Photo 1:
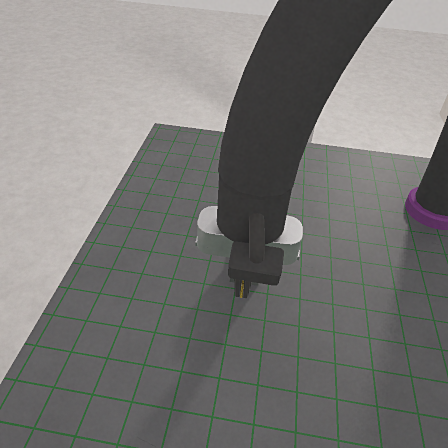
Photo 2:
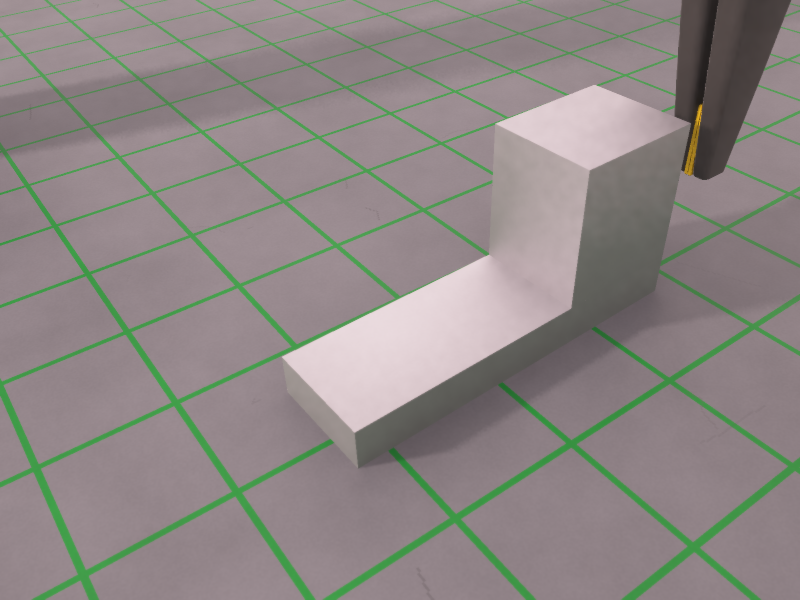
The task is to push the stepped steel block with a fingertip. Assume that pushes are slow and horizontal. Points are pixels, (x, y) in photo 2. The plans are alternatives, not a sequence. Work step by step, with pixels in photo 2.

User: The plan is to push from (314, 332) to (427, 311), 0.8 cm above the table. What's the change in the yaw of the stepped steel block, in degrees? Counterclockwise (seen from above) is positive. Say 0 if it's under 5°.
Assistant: Center of mass: (537, 252)
The line of the push goes through the center of mass.
The fingertip meets that side 67° from head-on, so it slides along it, and the force ends up right of the center of mass.
That turns it counterclockwise.
Answer: 13

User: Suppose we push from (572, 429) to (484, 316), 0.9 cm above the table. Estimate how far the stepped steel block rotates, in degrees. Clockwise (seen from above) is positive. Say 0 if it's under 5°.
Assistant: Center of mass: (537, 252)
Looking along the push, its line passes 2.1 cm left of the center of mass.
Pushing on the left turns it clockwise.
Answer: 27
